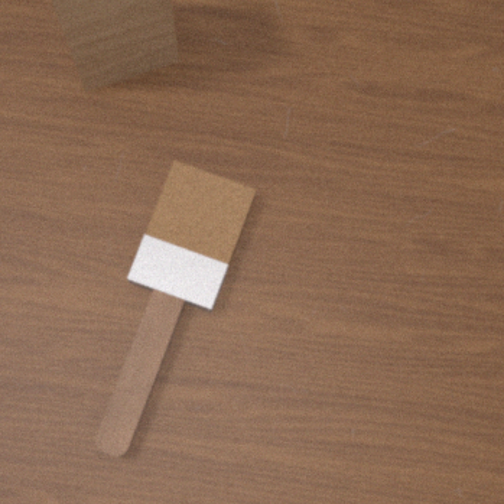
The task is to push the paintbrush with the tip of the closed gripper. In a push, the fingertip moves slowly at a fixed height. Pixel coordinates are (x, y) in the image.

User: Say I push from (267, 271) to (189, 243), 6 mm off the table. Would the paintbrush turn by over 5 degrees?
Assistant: Yes
